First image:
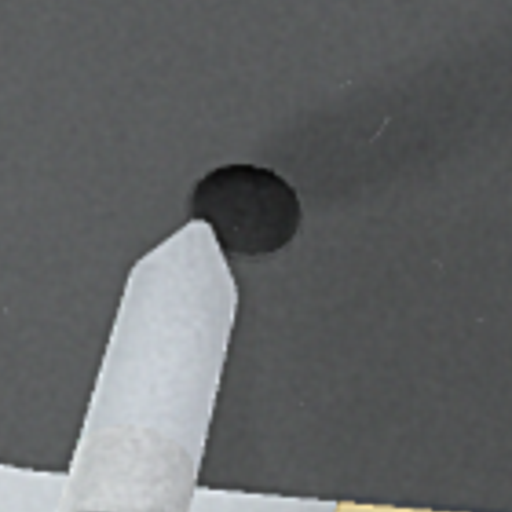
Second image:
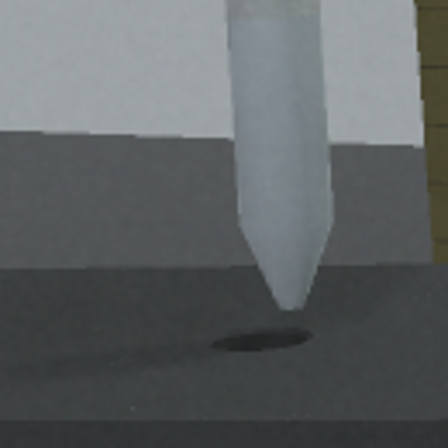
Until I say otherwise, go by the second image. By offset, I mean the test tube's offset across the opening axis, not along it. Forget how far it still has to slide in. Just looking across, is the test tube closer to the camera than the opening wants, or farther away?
closer

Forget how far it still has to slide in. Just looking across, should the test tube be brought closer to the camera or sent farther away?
farther away

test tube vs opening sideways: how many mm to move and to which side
4 mm, left

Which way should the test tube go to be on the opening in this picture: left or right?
left

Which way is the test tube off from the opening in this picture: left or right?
right

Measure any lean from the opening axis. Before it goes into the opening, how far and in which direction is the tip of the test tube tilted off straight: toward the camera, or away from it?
2.4° toward the camera

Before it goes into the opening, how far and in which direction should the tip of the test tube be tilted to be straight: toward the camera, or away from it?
2.4° away from the camera

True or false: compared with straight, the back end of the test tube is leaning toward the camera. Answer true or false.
false
